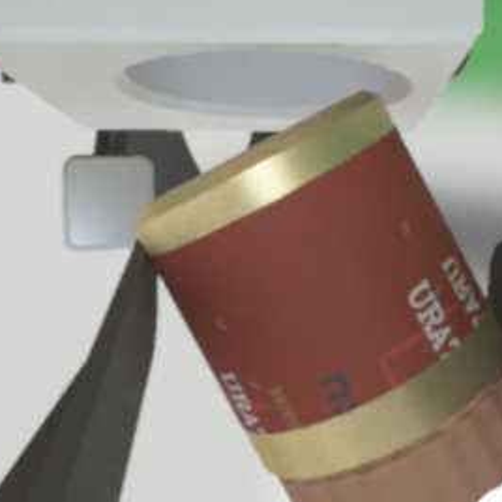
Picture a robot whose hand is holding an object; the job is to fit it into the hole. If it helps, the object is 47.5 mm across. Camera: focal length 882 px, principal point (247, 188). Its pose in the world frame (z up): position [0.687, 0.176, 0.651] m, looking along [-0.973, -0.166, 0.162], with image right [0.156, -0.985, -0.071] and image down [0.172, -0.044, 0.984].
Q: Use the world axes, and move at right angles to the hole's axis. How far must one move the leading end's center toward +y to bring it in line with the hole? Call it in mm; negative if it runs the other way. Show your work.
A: Move to the right ≈ 1.9 mm, along [0.17, -0.98, -0.05]
Move away from the viewer ≈ 4.9 mm, along [-0.95, -0.17, 0.27]
y: 1.9 × -0.98 + 4.9 × -0.17 = -2.7 mm
=> -2.7
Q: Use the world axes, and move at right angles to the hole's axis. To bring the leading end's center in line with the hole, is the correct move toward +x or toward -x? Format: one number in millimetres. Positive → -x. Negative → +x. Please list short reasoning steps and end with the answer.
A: Move to the right ≈ 1.9 mm, along [0.17, -0.98, -0.05]
Move away from the viewer ≈ 4.9 mm, along [-0.95, -0.17, 0.27]
x: 1.9 × 0.17 + 4.9 × -0.95 = -4.3 mm
=> 4.3
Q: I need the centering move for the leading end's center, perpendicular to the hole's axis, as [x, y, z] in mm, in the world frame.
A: [-4.3, -2.8, 1.2]
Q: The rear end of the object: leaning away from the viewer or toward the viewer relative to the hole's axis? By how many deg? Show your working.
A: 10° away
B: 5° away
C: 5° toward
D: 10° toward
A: If it were straight, the object would be seen about 81° from end-on
It's seen about 91° from end-on
Its rear end leans 91 - 81 = 10° away from the viewer, so its leading end points toward the viewer
=> A
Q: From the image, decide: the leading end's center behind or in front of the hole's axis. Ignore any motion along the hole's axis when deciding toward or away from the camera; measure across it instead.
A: in front
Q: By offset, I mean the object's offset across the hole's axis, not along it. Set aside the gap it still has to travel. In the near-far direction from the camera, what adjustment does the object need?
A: Move it farther from the camera.
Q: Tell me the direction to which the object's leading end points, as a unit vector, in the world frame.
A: [-0.17, 0.51, -0.84]
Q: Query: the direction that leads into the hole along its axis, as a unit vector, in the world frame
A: [-0.27, 0.00, -0.96]
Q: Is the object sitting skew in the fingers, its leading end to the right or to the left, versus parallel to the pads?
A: left
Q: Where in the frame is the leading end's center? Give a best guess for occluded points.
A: (249, 150)
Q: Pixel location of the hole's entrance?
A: (262, 89)
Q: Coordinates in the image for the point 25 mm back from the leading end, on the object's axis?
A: (317, 277)
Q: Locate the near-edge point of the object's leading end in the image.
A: (260, 147)
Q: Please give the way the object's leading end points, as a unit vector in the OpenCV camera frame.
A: [-0.47, -0.88, -0.06]
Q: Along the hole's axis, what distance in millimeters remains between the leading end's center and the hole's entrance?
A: 11.7 mm
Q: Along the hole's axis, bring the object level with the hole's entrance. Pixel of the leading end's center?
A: (251, 83)
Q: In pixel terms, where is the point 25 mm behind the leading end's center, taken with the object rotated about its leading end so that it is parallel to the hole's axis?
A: (246, 296)
